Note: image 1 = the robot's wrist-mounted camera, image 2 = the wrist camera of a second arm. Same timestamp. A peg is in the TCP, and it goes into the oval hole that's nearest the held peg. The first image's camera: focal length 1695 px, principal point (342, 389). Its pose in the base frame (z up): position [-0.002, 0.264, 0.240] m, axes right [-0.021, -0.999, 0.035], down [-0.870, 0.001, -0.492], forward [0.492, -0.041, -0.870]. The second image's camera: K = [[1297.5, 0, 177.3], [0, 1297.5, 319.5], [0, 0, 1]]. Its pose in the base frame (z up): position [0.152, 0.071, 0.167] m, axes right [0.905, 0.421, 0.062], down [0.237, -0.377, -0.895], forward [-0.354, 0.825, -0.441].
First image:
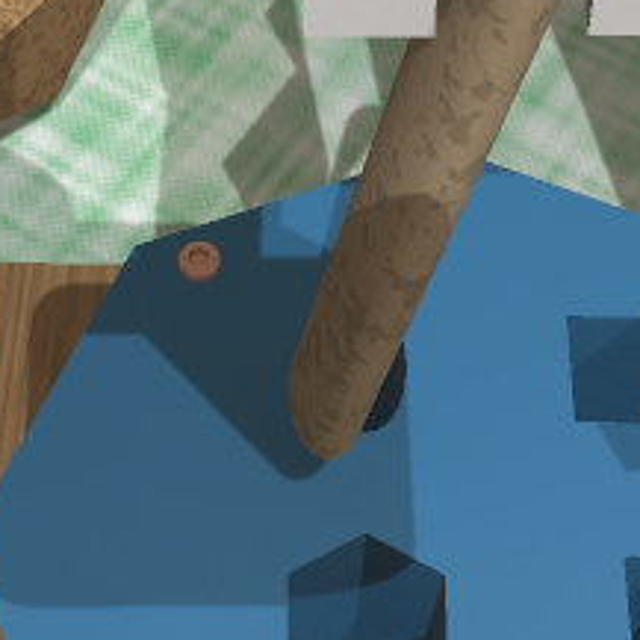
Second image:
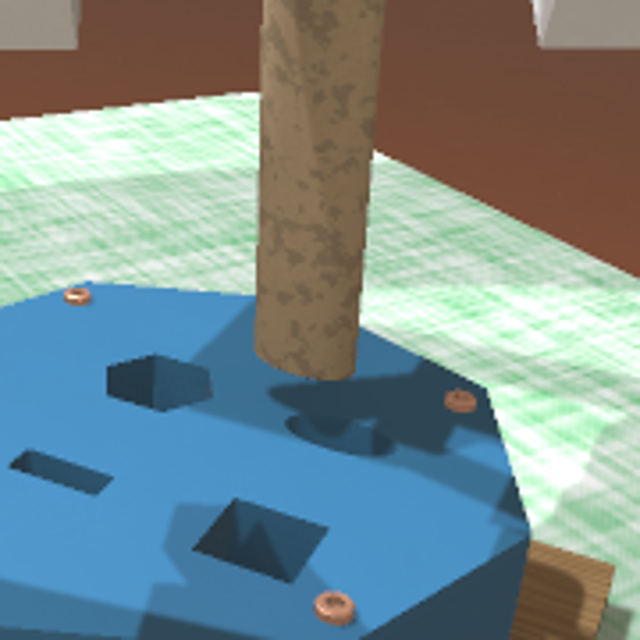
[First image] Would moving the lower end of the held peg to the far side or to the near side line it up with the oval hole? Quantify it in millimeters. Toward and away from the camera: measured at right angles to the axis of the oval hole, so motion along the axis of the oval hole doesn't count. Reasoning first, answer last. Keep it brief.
The first image: lower end at (327, 393), oval hole at (364, 364)
The second image: lower end at (304, 361), oval hole at (340, 435)
Let g be the gap along the axis, d the offset away from the first image's camera, and s the offset to the right in the first image
s ≈ -4.2 mm
In the first image it looks -3.8 mm out along the axis: 0.51 g + 0.86 d + 0.02 s = -3.8
In the second image it looks 11.3 mm out along the axis: 0.86 g - 0.17 d - 0.48 s = 11.3
Solving: g = 8.9 mm, d = -9.6 mm
Final answer: 9.6 mm to the far side

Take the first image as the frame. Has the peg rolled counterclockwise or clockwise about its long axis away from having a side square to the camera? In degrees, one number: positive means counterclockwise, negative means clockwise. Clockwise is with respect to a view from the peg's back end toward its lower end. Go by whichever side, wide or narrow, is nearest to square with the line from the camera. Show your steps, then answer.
Across its lower end, its midline runs from (293, 389) to (360, 397)
Square to the camera, that would run from (295, 380) to (359, 407)
So it's rolled about 18° counterclockwise
Final answer: +18

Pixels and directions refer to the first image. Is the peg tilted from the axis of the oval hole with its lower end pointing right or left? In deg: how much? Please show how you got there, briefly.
Lower end at (327, 393)
50 mm back along its center line: (433, 135)
If it were straight, that would be at (341, 128)
The difference has a component of 91.4 px right
At about 10.81 px/mm, that's 91.4 / 10.81 = 8.5 mm
Its back end leans asin(8.5 / 50) = 10° that way, so its lower end points left
Final answer: 10 degrees left
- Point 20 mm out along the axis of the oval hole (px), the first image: (372, 277)
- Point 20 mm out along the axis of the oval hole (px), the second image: (354, 327)
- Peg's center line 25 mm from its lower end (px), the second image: (310, 234)
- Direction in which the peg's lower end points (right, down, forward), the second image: [0.01, 0.82, 0.57]
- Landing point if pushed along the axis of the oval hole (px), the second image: (298, 407)
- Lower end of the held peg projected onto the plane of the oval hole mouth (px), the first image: (325, 429)
